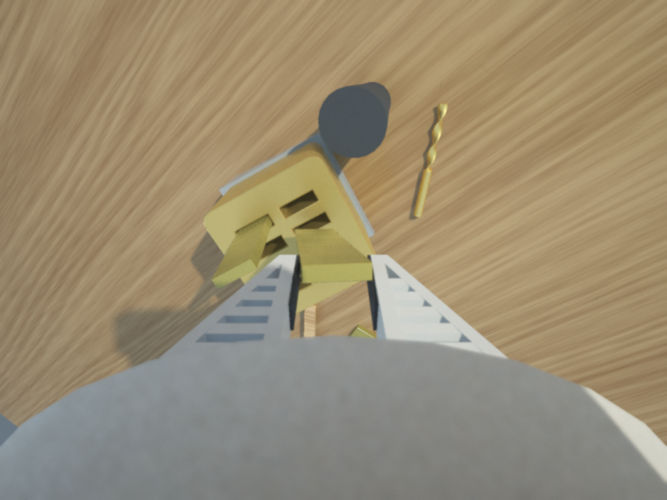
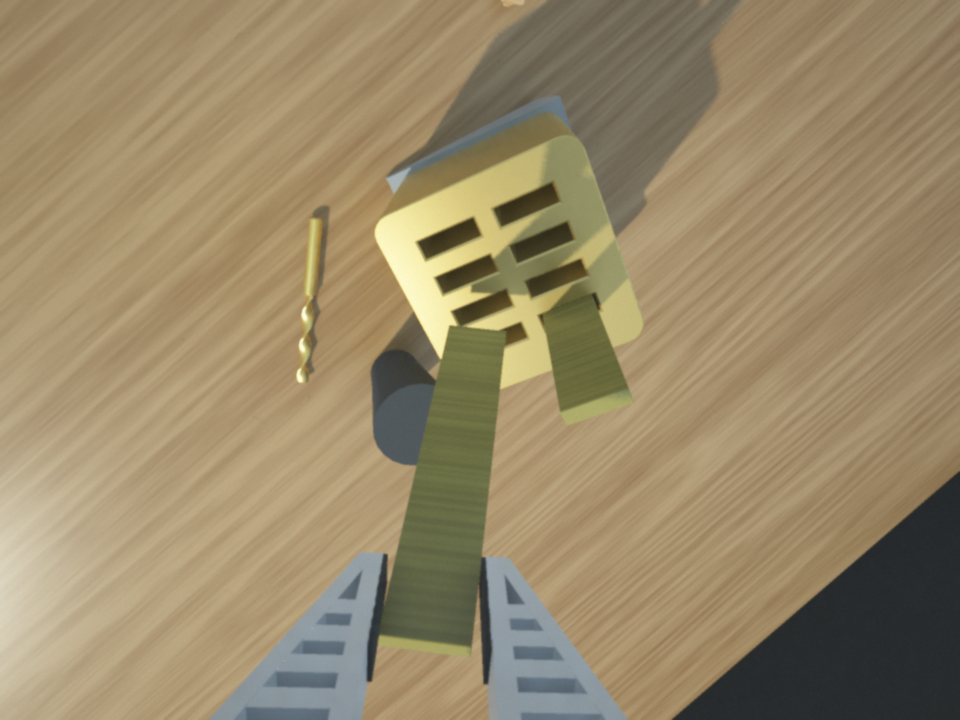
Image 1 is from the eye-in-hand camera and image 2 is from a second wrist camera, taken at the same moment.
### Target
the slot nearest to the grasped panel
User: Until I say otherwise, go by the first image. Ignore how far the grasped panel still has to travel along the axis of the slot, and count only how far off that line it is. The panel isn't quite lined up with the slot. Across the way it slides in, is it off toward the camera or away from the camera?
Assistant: toward
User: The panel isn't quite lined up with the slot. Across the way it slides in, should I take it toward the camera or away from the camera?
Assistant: away
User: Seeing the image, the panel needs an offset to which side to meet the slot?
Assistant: The left
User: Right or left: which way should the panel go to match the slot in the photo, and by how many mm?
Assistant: Left, 1 mm
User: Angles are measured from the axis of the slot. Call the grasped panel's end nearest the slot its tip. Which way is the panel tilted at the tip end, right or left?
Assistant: Left
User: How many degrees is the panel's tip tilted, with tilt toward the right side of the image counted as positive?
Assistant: -3°
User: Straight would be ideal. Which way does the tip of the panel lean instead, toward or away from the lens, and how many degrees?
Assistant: Away from the lens, 13°
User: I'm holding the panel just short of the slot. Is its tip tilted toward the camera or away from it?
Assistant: Away from the camera.
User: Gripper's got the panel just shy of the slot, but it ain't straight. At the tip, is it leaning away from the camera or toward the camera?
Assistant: Away
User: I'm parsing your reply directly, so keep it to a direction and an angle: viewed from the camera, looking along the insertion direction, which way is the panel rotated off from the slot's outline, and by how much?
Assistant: clockwise 28°
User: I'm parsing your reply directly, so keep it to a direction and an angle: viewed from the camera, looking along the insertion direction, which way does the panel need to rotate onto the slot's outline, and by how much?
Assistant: counterclockwise 28°
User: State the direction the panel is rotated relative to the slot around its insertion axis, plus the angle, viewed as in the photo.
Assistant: clockwise, 28°
